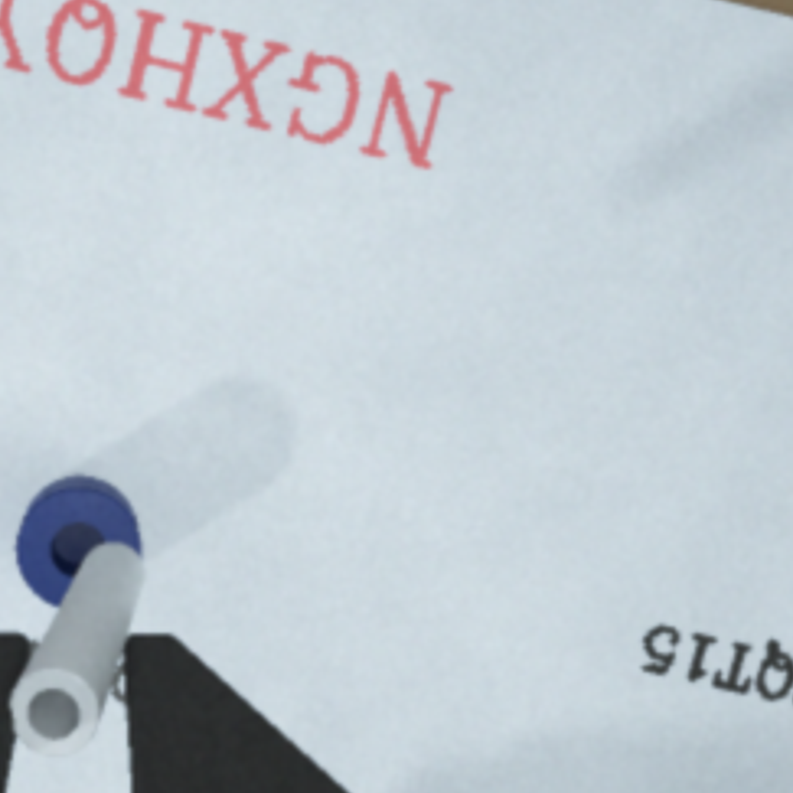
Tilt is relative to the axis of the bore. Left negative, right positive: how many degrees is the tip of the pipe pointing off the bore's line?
6.6°
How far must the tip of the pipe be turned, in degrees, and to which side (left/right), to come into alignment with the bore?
6.6 degrees, left
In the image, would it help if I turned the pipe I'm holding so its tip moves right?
No
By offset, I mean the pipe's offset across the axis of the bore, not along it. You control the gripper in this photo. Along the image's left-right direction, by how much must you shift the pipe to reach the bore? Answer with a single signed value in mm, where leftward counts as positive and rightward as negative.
+4.8 mm
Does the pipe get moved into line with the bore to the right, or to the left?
left
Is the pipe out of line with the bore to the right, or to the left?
right
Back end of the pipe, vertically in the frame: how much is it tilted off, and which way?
2.1°, down
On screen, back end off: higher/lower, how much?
Lower, 2.1°
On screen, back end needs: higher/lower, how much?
Higher, 2.1°
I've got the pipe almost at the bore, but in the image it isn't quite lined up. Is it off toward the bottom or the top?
top
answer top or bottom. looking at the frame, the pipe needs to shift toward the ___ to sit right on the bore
bottom
